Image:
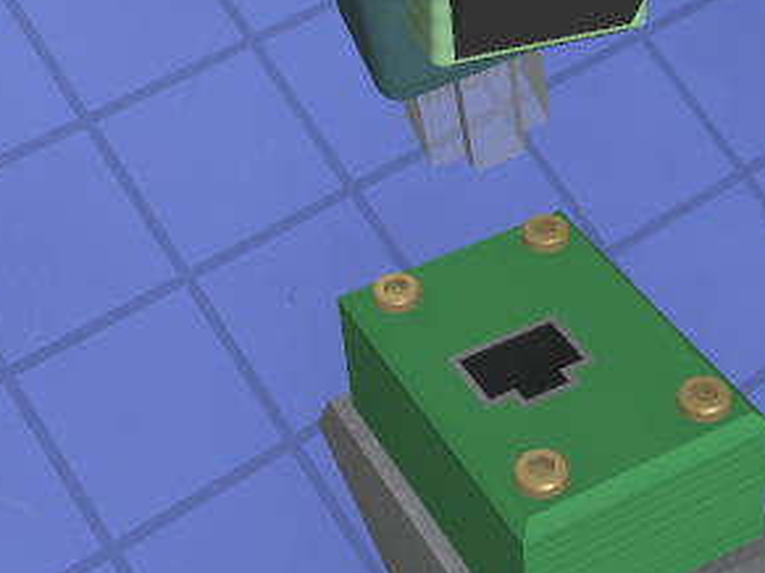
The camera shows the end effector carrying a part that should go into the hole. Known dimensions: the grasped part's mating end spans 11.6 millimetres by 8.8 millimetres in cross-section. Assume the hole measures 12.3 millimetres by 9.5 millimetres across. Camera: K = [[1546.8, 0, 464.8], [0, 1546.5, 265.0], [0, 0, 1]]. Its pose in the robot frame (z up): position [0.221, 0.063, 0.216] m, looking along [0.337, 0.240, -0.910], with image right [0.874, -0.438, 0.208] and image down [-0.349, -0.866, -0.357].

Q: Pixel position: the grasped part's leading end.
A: (477, 120)
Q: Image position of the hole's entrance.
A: (521, 360)
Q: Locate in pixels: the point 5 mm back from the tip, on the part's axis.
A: (472, 87)
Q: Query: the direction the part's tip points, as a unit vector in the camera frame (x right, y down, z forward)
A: [0.10, 0.50, 0.86]
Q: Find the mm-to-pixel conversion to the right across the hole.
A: 8.8
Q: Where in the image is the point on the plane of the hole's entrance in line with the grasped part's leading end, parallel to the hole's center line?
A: (494, 420)
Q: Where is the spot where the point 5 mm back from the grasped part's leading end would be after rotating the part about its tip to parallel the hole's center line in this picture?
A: (475, 74)
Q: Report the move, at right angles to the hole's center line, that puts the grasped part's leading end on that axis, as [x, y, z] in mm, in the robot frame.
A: [7.3, 5.6, -3.4]
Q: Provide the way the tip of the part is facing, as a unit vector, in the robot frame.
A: [0.20, -0.28, -0.94]
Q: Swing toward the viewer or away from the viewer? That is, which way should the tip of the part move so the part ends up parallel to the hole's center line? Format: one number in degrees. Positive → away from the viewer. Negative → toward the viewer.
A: -19
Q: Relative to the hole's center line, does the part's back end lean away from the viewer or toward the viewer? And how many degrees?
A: toward, 19°
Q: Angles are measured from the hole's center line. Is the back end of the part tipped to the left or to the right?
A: left
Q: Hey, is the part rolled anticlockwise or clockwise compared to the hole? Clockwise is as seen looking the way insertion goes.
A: clockwise
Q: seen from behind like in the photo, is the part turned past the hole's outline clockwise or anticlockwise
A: clockwise
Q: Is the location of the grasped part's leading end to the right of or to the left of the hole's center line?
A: left
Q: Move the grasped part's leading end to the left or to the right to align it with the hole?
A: right
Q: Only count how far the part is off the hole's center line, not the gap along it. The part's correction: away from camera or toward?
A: Away from the camera.
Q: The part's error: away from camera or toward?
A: Toward the camera.
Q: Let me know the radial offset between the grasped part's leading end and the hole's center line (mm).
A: 9.8 mm
